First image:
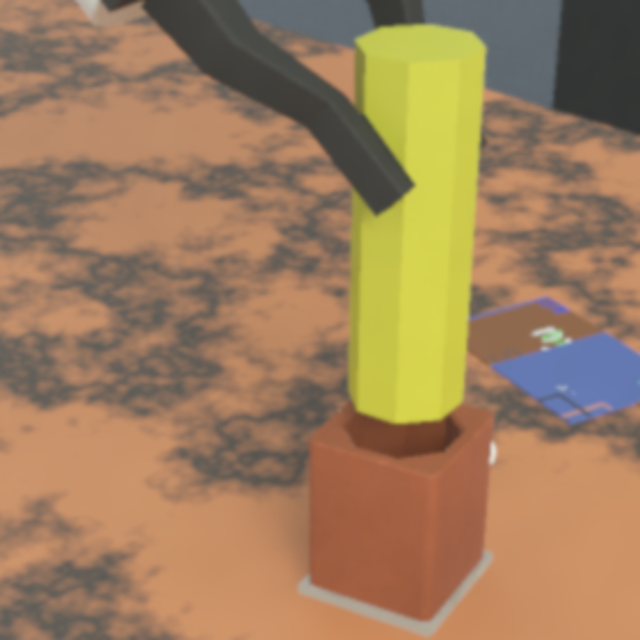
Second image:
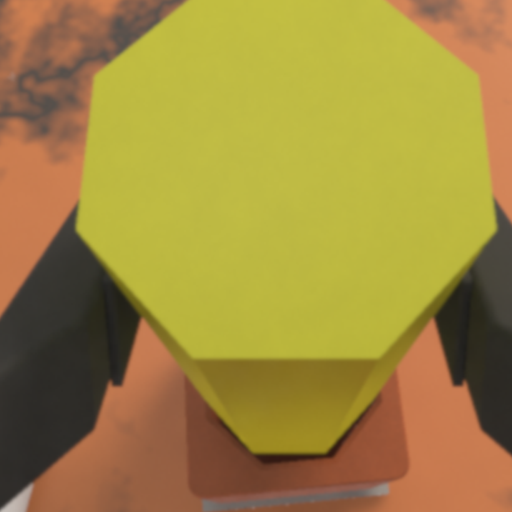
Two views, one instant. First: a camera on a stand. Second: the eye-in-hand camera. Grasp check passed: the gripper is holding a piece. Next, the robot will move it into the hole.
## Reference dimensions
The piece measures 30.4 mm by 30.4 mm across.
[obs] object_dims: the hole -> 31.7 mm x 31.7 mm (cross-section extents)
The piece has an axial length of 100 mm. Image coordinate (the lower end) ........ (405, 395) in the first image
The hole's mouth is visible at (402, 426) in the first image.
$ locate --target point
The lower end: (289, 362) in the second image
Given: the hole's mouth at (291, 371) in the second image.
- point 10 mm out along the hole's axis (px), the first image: (403, 395)
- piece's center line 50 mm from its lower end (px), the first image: (411, 231)
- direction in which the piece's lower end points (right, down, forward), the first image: [0.02, 0.84, 0.55]
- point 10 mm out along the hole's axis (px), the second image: (291, 363)
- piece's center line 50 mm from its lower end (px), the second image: (288, 300)
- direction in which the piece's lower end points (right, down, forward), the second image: [0.00, 0.45, 0.89]
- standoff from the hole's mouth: 9.9 mm
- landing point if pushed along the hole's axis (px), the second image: (288, 370)
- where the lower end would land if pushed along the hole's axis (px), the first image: (403, 425)
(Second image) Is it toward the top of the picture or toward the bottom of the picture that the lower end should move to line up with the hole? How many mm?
down, 0.2 mm
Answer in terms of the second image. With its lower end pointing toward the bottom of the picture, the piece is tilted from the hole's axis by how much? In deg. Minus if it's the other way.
0
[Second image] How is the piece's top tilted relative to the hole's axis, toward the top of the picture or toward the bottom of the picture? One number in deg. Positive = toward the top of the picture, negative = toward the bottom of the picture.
0
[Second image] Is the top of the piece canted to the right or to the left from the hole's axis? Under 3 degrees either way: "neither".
neither
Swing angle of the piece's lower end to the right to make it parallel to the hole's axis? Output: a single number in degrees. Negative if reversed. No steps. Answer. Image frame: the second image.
-1
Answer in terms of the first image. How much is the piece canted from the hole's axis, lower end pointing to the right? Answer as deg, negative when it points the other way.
0
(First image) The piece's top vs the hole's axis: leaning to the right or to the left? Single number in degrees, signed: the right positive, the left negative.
0
